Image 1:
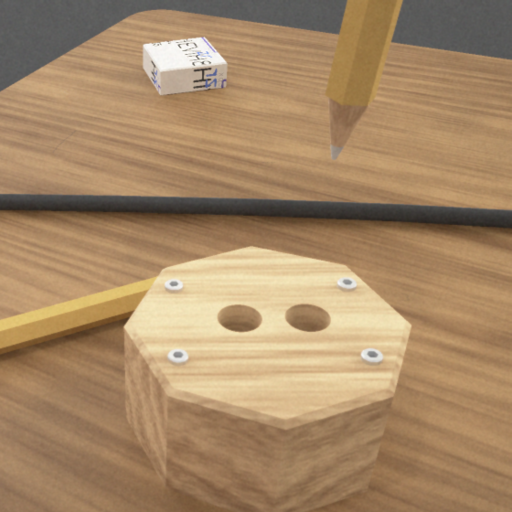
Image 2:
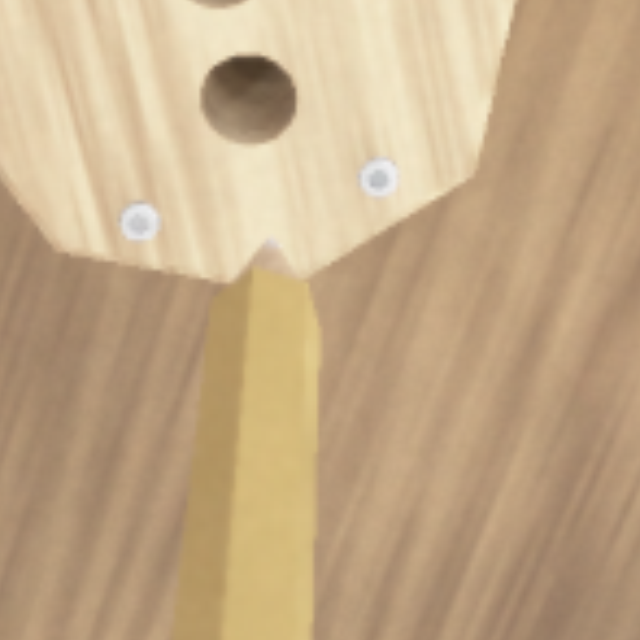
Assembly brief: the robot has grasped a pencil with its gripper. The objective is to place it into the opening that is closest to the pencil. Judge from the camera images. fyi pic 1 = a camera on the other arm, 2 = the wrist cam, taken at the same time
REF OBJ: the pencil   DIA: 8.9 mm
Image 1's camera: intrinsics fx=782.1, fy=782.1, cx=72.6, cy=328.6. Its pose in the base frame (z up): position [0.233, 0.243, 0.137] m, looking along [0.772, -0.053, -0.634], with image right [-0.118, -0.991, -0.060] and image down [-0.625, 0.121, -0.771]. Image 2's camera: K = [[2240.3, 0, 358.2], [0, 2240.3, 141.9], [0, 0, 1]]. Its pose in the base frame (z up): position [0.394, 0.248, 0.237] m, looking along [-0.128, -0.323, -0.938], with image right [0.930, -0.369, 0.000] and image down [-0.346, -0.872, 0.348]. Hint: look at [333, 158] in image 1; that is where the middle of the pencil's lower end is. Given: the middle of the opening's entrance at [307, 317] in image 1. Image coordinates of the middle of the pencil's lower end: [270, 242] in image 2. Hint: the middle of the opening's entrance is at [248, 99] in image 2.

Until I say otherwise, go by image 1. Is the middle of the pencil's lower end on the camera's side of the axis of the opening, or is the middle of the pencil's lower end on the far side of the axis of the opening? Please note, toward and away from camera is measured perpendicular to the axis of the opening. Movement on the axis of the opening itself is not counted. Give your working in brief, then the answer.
Image 1: leading end at [333, 158], opening at [307, 317]
Image 2: leading end at [270, 242], opening at [248, 99]
Let g be the gap along the axis, d the offset away from image 1's camera, and s the offset to the right in image 1
s ≈ -0.1 mm
In image 1 it looks 30.2 mm out along the axis: 0.79 g + 0.61 d = 30.2
In image 2 it looks 3.4 mm across the axis (right is positive): 1.0 d + 0.08 s = 3.4
Solving: g = 35.6 mm, d = 3.4 mm
Final answer: Far side
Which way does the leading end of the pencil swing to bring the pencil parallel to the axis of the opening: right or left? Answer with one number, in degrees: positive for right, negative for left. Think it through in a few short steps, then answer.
Leading end at [333, 158]
20 mm back along its center line: [361, 53]
If it were straight, that would be at [351, 52]
The difference has a component of 9.8 px right
At about 6.12 px/mm, that's 9.8 / 6.12 = 1.6 mm
Its back end leans asin(1.6 / 20) = 5° that way, so its leading end points left
Final answer: 5
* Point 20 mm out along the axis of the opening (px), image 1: [321, 238]
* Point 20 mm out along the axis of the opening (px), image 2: [238, 173]
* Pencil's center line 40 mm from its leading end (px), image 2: [251, 519]
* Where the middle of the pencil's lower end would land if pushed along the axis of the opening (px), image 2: [284, 101]
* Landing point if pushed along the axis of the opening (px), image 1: [308, 307]
